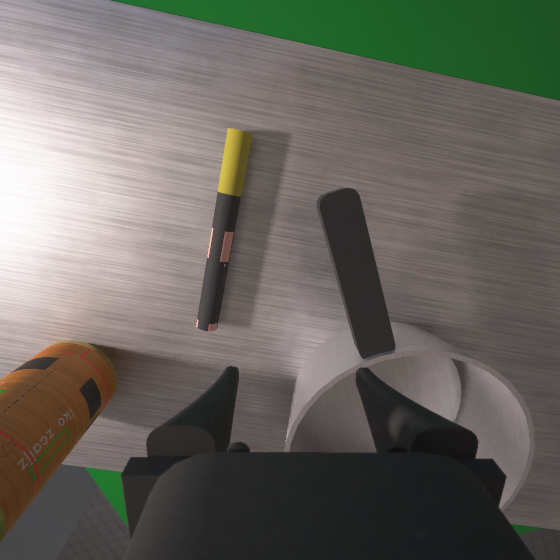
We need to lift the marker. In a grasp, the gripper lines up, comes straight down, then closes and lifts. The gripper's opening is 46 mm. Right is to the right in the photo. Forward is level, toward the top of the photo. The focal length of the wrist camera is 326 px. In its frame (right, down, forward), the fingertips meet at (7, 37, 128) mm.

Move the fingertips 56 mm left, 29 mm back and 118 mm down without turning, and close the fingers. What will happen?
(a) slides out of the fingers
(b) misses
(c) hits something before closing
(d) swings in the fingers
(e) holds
e

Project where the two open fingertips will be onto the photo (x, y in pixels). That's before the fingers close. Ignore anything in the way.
(182, 324) and (242, 324)

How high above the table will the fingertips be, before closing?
8 mm

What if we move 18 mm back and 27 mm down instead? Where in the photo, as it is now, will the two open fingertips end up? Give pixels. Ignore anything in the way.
(245, 377) and (340, 378)

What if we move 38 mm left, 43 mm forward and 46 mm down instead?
(168, 246) and (262, 248)

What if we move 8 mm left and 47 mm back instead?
(223, 471) and (330, 472)

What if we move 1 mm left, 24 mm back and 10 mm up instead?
(234, 445) and (355, 446)

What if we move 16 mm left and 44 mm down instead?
(217, 328) and (305, 329)

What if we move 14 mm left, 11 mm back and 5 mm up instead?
(201, 407) and (321, 408)

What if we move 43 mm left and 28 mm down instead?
(153, 343) and (251, 344)

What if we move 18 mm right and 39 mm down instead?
(282, 332) and (373, 333)
